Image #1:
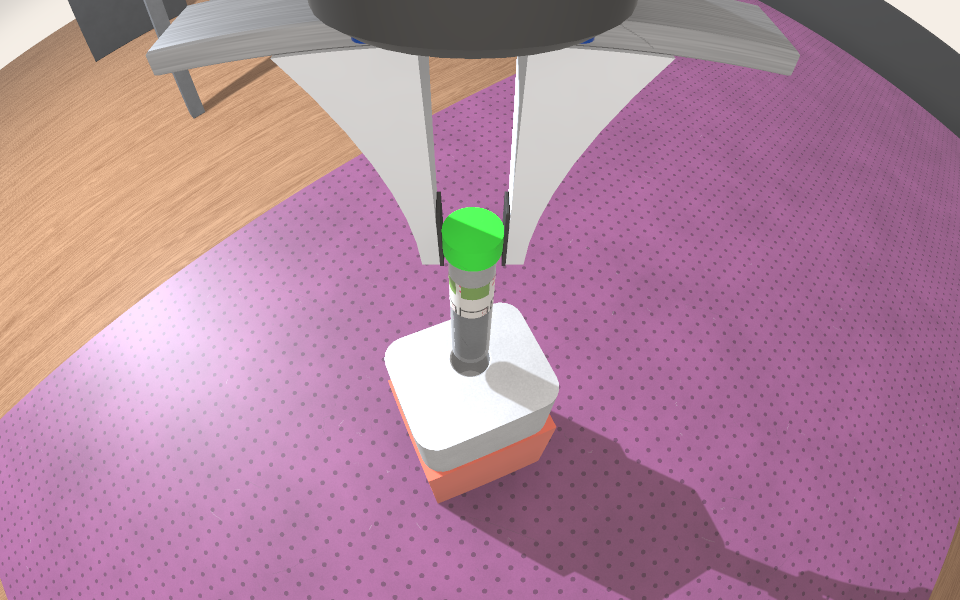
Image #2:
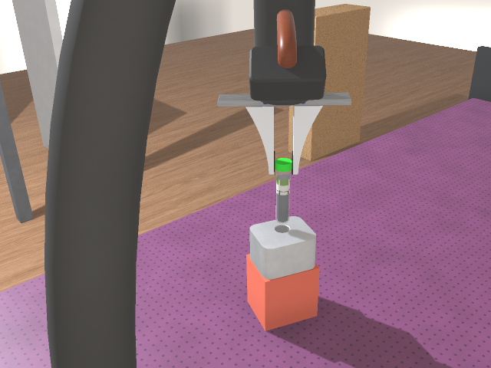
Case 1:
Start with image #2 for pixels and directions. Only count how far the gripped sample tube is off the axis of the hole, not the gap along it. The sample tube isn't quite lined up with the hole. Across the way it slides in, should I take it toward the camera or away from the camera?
away
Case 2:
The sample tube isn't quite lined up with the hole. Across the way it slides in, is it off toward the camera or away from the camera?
toward
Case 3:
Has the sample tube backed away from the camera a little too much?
No
